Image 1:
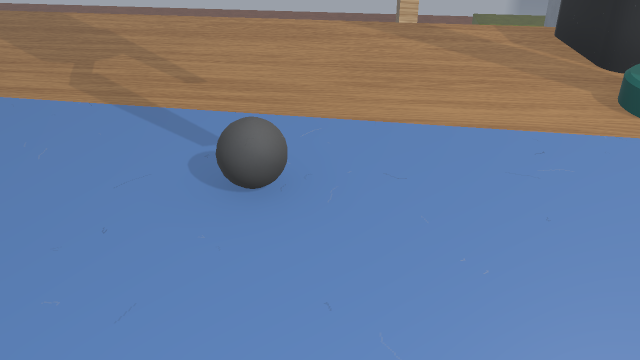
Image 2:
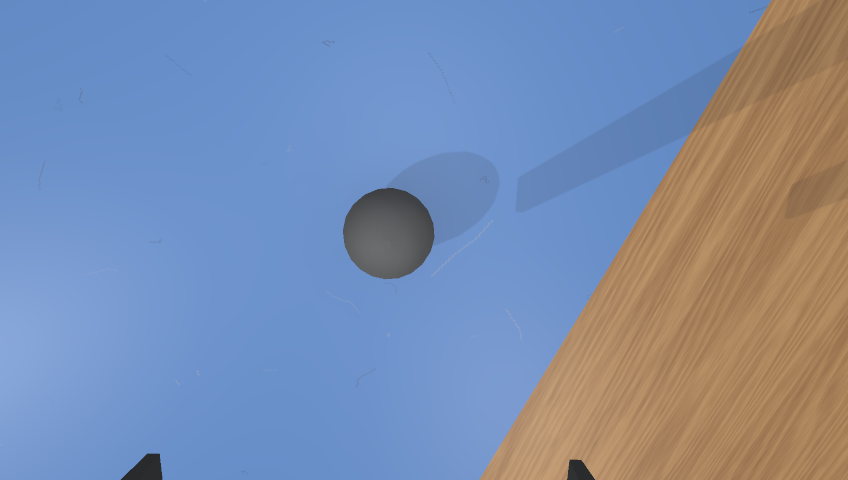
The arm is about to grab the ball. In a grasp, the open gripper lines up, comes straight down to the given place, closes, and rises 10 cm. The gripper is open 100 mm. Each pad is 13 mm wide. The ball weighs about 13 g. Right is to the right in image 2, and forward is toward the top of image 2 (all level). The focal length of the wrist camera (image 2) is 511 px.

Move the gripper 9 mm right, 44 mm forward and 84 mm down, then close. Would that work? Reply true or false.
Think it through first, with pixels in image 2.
Open fingertips: [277, 225] and [537, 231]
Their height above the table: 13 mm
Way in: clear.
The fingers overlap it by 21 mm from their tips.
Width at the pads: 34 mm
Once gripped, the pads press on it head-on.
Weight: about 13 g
Center of mass: [388, 233], 1 mm horizontally from the middle of where it's gripped
The pads can hold that.
Answer: true

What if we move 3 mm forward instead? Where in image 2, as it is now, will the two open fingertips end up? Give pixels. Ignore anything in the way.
[160, 464] and [567, 470]

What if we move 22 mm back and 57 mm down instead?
[245, 418] and [518, 423]

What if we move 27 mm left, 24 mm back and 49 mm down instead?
[161, 438] and [447, 442]

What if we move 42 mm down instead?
[224, 385] and [530, 391]

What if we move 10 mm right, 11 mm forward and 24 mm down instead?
[234, 384] and [580, 390]
